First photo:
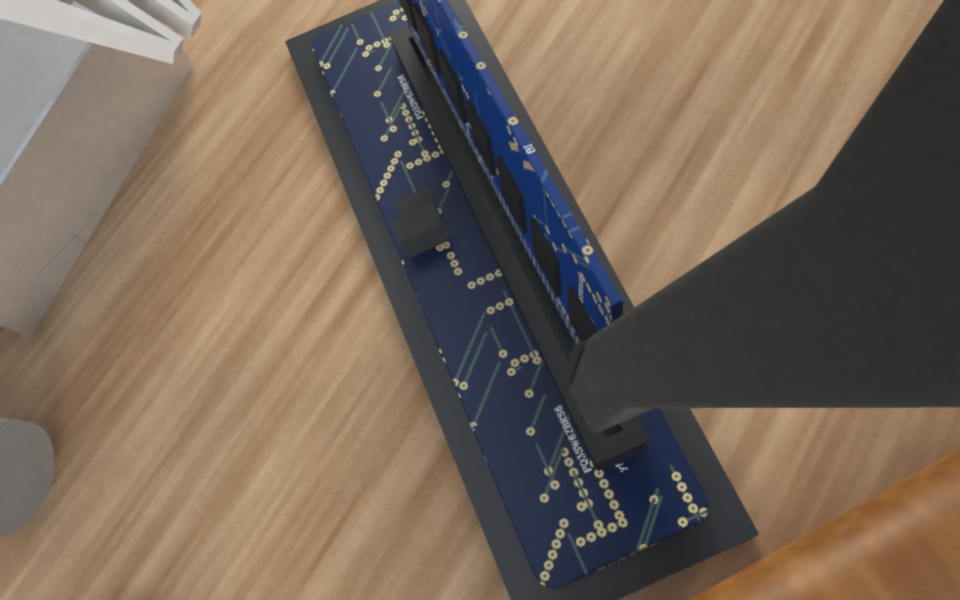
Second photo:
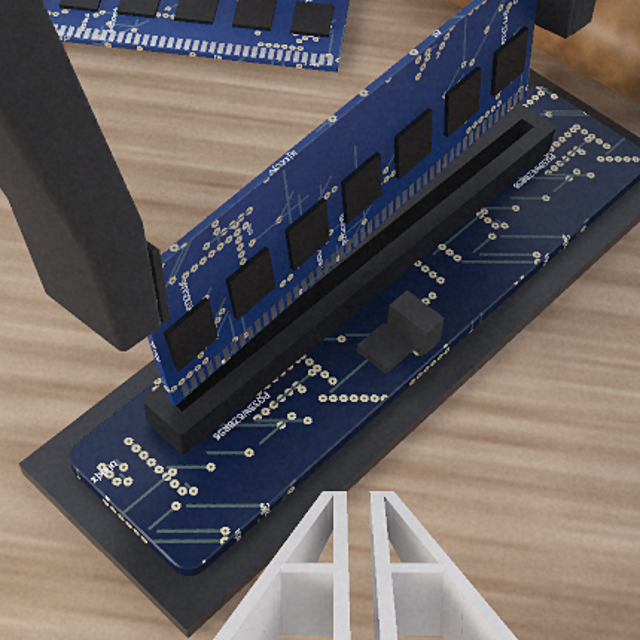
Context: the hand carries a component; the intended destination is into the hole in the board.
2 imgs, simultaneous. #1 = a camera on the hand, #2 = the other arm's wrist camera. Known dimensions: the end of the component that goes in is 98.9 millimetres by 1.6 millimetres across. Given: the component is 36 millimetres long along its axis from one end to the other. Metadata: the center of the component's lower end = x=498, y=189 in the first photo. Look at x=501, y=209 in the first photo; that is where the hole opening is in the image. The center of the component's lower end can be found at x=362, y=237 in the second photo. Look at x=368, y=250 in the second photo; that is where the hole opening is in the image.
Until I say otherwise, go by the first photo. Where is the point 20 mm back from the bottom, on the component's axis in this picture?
x=486, y=121

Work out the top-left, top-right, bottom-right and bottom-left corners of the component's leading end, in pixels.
x=413, y=38, x=420, y=35, x=610, y=389, x=601, y=392

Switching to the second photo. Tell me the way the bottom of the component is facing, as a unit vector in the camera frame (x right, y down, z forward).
[0.06, 0.55, 0.84]

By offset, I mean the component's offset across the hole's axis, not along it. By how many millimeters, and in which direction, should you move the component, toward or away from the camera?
1.0 mm away from the camera

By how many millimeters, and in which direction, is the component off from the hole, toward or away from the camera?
1.0 mm toward the camera

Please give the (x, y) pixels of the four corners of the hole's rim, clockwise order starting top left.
x=173, y=396, x=519, y=120, x=531, y=128, x=186, y=408

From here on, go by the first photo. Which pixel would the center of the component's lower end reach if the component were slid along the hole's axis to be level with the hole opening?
x=501, y=202

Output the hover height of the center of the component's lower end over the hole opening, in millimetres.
5.1

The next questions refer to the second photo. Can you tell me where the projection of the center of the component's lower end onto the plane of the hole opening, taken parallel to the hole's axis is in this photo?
x=360, y=254

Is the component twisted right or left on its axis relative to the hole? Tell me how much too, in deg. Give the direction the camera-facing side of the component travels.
0°

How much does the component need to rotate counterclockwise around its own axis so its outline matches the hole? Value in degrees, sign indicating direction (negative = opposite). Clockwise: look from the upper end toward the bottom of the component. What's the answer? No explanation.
0

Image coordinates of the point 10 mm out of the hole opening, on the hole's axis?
x=371, y=217

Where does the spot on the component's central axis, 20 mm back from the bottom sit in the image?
x=357, y=165

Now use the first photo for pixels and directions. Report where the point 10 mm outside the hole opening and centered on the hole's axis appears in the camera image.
x=495, y=184

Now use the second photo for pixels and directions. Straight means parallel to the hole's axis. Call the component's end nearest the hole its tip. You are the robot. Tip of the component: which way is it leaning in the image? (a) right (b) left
a

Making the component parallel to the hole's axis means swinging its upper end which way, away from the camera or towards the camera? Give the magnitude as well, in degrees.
2° away

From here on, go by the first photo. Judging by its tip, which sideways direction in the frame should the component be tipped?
Right

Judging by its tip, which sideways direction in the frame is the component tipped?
Left

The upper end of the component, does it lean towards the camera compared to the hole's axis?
no

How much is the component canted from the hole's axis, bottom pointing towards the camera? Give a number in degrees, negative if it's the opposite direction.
+5
